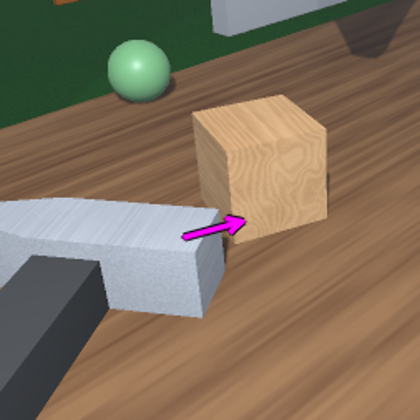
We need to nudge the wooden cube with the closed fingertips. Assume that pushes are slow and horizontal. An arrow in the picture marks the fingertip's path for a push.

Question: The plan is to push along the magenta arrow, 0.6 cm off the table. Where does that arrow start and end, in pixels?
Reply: From (185, 237) to (242, 221)

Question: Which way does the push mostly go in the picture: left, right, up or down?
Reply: right

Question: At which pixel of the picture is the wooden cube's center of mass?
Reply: (259, 165)

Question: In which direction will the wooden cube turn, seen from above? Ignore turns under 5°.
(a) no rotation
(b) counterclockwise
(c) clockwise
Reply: b
